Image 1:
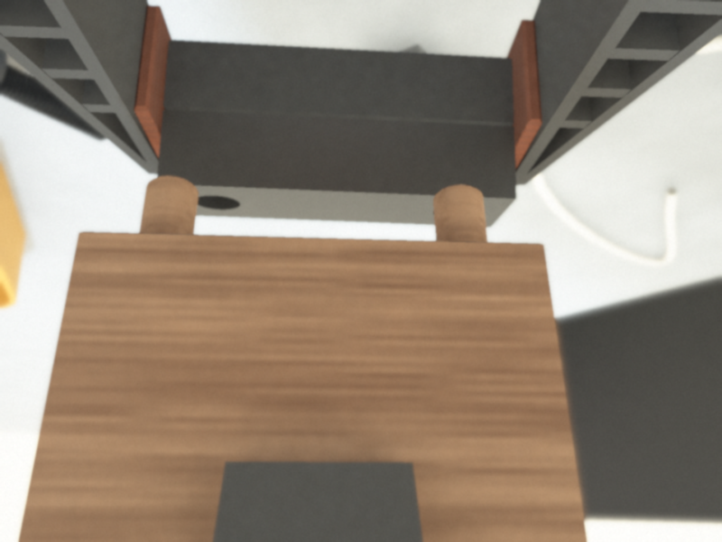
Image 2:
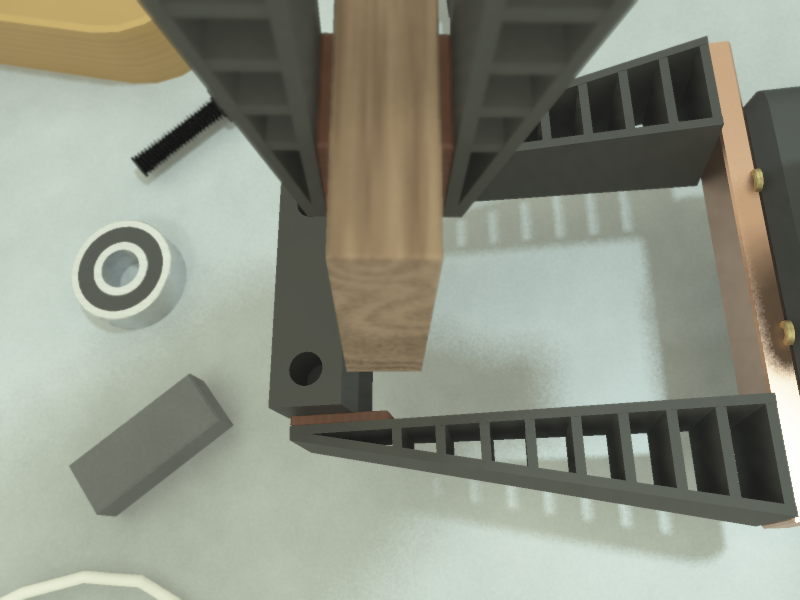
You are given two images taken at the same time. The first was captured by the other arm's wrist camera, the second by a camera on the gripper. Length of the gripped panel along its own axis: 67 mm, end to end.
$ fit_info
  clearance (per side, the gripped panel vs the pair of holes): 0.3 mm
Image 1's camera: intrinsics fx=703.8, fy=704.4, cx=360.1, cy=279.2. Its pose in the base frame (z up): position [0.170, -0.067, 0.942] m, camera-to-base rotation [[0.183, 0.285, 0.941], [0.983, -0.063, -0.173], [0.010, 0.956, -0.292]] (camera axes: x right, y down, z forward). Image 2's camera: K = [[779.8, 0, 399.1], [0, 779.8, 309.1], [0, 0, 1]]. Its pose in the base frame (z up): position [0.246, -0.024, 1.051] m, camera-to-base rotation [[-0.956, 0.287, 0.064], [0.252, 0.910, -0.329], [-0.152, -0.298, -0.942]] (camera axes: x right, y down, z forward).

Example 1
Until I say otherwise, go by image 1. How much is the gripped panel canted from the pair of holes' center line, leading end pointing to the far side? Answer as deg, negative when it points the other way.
14.9

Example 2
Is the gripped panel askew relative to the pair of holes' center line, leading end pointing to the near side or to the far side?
far side

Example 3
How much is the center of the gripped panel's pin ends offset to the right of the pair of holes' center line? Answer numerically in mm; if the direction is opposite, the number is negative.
-3.1

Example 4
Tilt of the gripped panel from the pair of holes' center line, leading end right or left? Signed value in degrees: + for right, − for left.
-0.9

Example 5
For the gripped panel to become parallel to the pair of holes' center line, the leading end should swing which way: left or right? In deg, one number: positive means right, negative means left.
0.9

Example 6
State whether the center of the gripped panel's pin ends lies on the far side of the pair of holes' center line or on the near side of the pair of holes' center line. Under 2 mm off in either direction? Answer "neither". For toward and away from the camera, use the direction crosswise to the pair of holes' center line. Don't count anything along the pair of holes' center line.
near side

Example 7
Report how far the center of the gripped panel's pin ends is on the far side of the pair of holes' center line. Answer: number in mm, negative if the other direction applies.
-17.8
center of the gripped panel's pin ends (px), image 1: (317, 191)
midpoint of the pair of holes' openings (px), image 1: (337, 207)
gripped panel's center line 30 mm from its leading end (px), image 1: (312, 407)
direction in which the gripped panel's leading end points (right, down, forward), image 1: [-0.01, -0.89, 0.45]
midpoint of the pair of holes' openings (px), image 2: (309, 282)
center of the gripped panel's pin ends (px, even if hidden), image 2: (384, 254)
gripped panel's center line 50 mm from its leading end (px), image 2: (385, 124)
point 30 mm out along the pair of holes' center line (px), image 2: (251, 224)
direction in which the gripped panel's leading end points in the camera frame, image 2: [-0.02, 0.31, 0.95]
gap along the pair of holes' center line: 3.6 mm
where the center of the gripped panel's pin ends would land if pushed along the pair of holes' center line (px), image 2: (389, 260)
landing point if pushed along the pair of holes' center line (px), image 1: (318, 166)

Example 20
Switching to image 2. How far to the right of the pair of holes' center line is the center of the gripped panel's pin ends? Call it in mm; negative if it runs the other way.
17.8

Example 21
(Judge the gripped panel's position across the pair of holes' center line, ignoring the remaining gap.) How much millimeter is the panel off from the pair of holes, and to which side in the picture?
17.8 mm to the right
